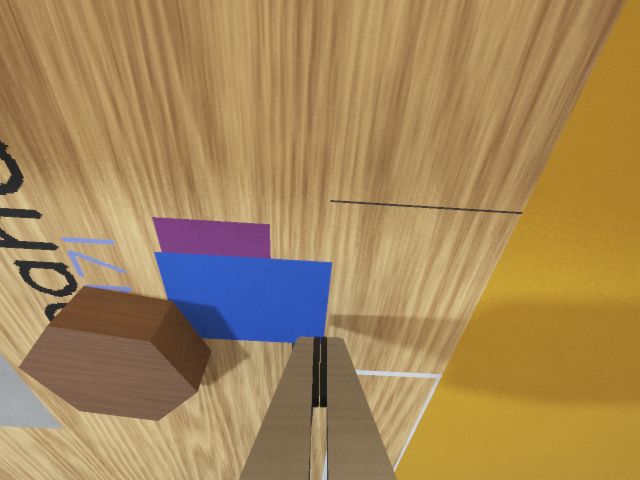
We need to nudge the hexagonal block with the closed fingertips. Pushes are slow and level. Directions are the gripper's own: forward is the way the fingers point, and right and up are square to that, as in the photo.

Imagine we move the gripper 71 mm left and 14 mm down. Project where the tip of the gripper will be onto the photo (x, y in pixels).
(153, 359)

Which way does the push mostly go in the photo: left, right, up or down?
left

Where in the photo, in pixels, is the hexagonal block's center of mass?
(123, 358)

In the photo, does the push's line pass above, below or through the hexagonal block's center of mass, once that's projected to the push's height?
Through it

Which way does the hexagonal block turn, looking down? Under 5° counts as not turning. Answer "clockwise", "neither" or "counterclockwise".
neither

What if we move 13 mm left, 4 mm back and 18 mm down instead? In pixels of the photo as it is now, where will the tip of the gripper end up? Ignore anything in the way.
(289, 374)

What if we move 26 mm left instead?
(255, 340)

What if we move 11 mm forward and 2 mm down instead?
(320, 321)
